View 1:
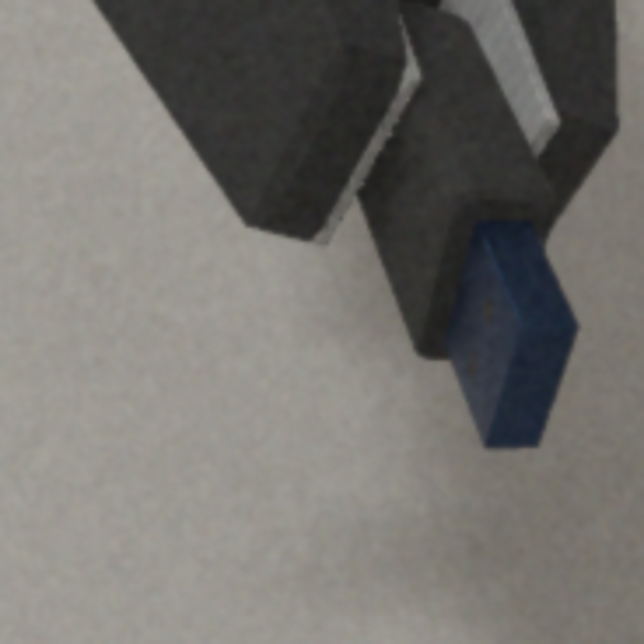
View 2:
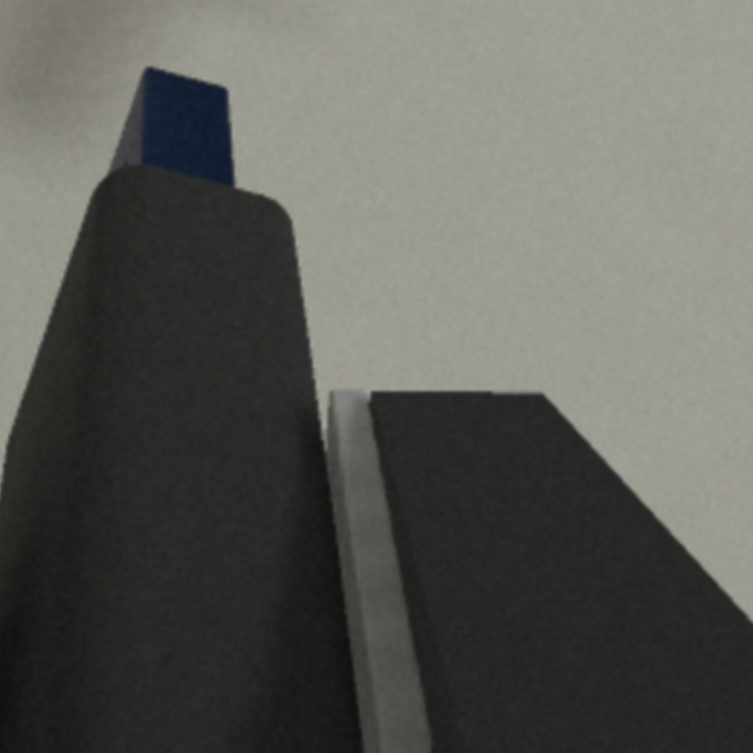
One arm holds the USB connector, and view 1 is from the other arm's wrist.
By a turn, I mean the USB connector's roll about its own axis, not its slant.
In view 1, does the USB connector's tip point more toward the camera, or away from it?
Toward
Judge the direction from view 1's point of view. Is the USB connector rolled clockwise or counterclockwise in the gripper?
Counterclockwise
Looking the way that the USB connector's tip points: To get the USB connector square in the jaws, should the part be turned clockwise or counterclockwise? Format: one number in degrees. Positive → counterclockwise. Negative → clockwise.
15
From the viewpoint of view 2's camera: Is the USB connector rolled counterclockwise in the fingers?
No
